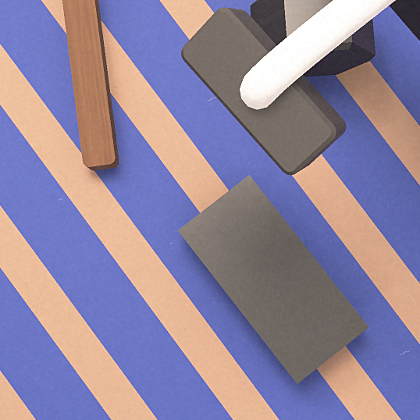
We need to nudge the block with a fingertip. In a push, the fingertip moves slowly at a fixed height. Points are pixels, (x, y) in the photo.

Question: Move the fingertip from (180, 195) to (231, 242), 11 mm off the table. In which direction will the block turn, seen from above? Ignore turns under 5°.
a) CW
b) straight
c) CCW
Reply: b
